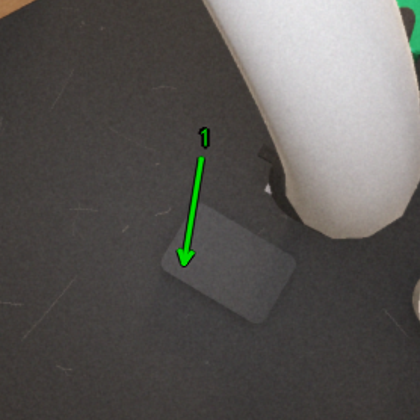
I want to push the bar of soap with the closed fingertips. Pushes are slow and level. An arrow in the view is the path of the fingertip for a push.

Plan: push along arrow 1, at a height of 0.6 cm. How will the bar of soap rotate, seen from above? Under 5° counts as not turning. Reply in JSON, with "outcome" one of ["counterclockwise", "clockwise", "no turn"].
{"outcome": "counterclockwise"}
